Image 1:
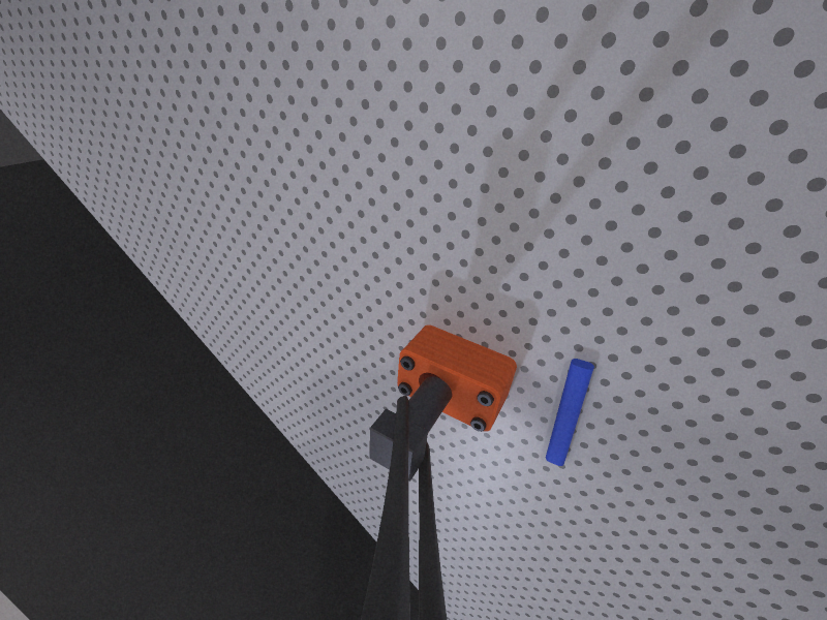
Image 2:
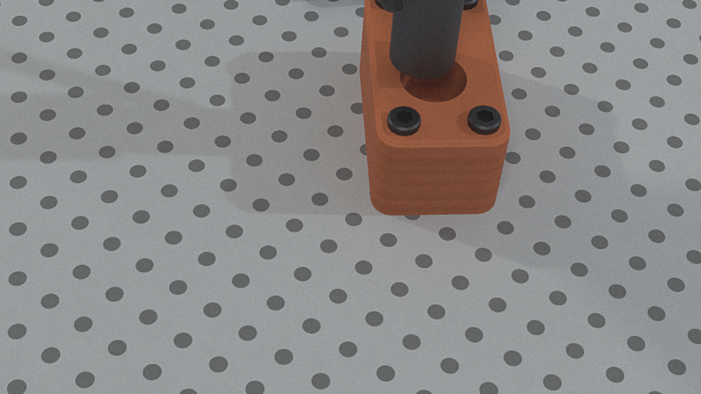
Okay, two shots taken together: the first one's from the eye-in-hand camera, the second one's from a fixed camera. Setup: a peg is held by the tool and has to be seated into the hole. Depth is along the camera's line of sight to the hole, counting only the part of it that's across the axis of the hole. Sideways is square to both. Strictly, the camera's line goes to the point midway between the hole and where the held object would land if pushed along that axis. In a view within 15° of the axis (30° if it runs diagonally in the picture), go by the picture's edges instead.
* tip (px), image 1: (437, 389)
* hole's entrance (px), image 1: (432, 385)
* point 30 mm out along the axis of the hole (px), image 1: (397, 432)
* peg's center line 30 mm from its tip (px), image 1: (402, 438)
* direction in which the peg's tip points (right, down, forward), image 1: [0.49, -0.48, 0.73]
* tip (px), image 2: (422, 55)
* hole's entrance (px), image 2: (433, 77)
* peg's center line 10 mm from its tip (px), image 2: (426, 20)
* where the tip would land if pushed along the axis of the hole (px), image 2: (421, 65)
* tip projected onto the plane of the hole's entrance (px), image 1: (440, 385)
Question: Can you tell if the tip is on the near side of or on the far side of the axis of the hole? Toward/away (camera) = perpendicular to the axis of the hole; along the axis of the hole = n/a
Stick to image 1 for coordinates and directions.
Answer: near side
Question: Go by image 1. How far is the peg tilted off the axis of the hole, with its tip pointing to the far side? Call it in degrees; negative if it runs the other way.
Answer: 0.0
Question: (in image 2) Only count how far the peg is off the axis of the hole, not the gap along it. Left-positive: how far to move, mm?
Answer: -2.9 mm
